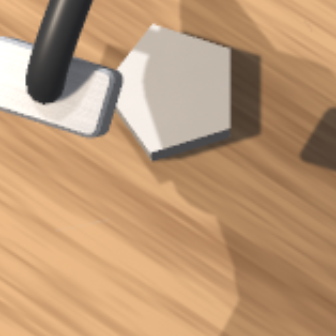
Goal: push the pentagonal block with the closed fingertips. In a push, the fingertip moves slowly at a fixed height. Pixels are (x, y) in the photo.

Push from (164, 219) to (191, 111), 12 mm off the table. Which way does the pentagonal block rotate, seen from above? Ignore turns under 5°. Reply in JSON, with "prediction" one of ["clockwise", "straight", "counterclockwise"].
{"prediction": "counterclockwise"}
